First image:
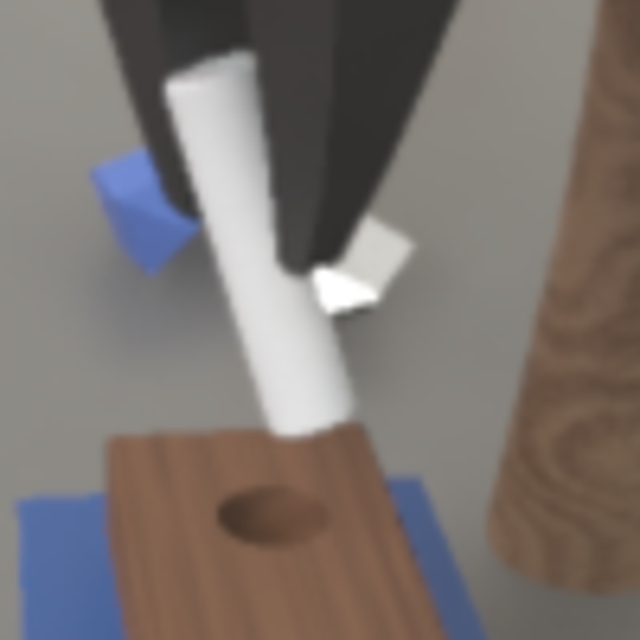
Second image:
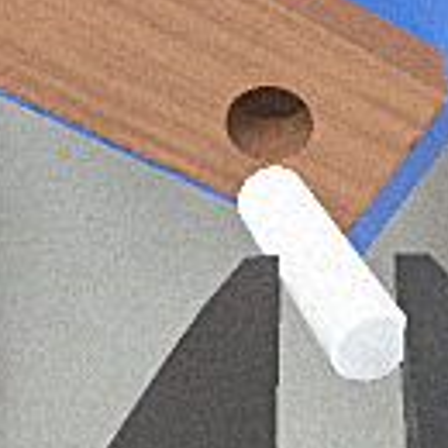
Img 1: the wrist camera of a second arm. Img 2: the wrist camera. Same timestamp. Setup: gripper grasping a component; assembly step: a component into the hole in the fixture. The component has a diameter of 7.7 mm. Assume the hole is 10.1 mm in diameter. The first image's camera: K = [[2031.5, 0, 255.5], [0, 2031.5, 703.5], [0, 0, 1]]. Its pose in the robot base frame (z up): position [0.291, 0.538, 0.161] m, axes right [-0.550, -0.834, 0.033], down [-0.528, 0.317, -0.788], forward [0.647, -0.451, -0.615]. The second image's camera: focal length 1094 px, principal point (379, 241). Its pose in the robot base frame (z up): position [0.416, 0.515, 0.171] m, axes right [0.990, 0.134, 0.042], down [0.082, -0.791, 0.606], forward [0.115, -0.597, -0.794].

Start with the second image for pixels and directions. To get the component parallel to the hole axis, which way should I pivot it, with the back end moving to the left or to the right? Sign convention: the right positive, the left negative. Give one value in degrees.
-18.2
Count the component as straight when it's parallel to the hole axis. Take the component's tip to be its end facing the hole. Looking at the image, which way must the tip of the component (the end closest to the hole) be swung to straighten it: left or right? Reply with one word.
right
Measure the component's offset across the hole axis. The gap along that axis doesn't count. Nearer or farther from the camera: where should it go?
nearer
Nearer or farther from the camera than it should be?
farther
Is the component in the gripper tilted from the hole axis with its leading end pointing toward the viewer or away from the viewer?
Away
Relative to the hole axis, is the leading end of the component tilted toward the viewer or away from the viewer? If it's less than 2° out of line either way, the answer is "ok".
Away
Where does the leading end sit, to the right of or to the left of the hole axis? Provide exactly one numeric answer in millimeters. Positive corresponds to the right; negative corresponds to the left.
0.7
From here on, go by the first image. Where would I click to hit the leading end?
(313, 420)
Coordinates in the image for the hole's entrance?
(272, 516)
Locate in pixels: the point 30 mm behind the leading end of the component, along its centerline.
(213, 84)
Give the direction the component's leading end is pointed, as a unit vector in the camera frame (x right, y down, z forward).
[0.28, 0.85, 0.45]
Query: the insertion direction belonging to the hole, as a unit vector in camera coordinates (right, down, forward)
[-0.03, 0.79, 0.62]
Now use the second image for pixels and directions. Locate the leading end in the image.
(271, 197)
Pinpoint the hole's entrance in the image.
(269, 124)
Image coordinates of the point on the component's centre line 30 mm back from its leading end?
(368, 340)
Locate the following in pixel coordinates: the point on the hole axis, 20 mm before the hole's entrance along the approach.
(261, 228)
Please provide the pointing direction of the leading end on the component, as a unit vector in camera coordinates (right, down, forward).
[-0.37, -0.46, 0.81]
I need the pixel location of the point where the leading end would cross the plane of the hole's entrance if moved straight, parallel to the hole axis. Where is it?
(273, 157)
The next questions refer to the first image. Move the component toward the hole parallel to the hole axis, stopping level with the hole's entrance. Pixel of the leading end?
(308, 498)
